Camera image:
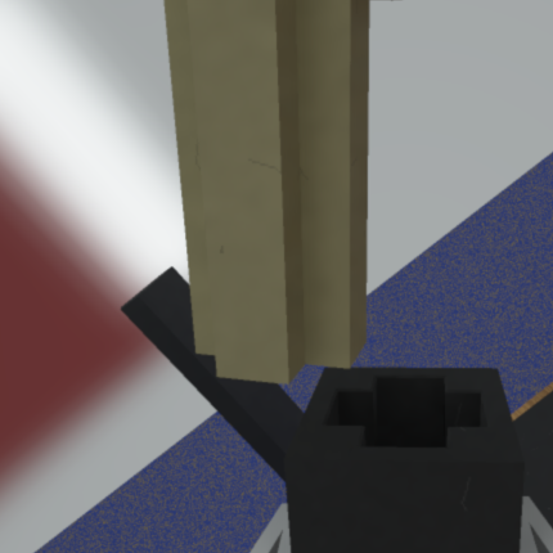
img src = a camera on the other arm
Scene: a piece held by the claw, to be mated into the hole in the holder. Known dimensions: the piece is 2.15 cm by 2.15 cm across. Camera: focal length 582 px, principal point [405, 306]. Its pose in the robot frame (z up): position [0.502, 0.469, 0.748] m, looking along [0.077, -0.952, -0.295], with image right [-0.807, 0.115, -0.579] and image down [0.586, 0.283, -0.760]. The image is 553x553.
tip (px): [283, 347]
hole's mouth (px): [407, 406]
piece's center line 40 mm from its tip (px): [271, 36]
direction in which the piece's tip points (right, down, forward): [-0.03, 0.95, 0.32]
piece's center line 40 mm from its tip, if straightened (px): [261, 37]
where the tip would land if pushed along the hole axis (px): [290, 432]
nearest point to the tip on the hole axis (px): [406, 328]
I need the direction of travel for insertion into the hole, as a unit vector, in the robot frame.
[0.58, 0.00, -0.82]
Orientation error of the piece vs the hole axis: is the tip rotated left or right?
left
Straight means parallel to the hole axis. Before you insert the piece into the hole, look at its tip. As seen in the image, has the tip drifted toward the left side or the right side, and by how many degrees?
The left side, 2 degrees
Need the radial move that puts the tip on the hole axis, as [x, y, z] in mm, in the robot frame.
[-14.8, -6.1, -10.4]
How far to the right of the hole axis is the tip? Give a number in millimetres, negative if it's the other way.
-18.1
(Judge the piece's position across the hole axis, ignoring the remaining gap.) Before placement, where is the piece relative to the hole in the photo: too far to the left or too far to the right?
It's too far to the left.
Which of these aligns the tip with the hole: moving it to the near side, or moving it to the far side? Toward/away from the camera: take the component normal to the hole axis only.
far side
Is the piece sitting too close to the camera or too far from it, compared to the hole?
Too close
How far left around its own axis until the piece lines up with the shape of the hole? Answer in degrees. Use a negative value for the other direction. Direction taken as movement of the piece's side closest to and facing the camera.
-7
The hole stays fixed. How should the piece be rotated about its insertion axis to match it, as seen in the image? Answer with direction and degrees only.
counterclockwise 7 degrees
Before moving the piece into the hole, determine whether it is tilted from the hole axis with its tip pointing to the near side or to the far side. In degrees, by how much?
far side, 2°
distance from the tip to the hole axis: 19.1 mm
